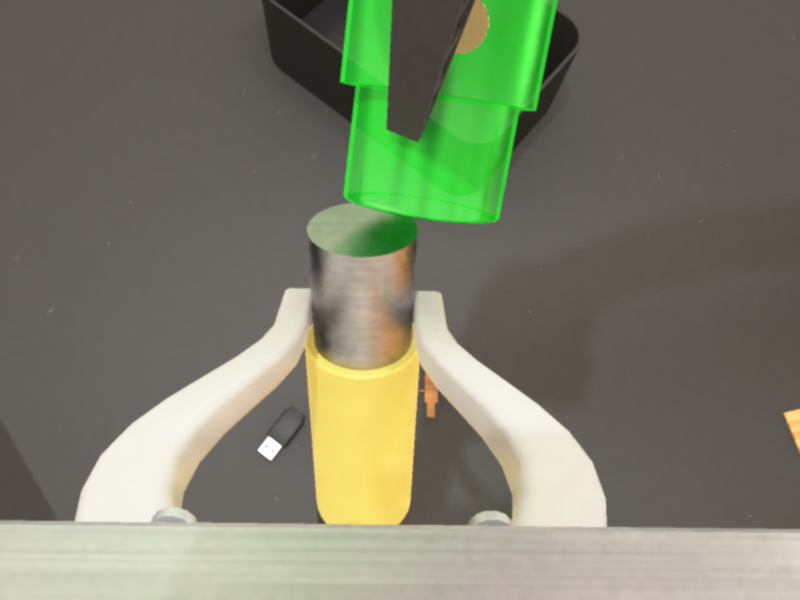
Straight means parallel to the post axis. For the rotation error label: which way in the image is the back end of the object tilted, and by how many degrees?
Right, 6°
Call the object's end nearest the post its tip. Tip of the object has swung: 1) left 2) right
1
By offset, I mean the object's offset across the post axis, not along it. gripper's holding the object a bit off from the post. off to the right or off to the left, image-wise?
to the right
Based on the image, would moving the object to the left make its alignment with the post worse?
No
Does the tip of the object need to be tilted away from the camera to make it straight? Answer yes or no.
yes
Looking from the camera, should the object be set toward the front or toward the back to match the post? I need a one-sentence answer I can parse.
It should be set toward the back.
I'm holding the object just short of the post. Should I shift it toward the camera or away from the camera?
I should shift it away from the camera.
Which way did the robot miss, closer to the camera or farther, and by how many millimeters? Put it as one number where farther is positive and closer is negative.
-3.8 mm
